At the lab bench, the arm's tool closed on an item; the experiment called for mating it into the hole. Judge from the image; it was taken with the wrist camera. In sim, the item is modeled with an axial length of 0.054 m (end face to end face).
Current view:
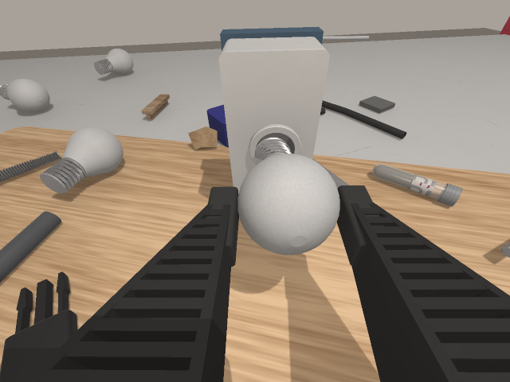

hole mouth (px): (275, 150)
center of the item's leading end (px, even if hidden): (271, 152)
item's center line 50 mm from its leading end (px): (295, 230)
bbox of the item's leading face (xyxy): [255, 137, 288, 167]
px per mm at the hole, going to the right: 2.1
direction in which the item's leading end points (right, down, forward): [-0.09, -0.60, 0.80]
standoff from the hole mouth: 1 mm
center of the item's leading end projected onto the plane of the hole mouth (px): (271, 151)
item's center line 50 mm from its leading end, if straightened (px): (278, 241)
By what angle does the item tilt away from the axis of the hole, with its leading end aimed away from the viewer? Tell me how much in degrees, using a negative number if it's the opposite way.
5.1
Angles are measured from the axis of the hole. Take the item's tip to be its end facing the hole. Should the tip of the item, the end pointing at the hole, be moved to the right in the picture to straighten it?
Yes
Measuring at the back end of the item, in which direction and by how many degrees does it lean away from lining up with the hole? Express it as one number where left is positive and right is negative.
-6.2°
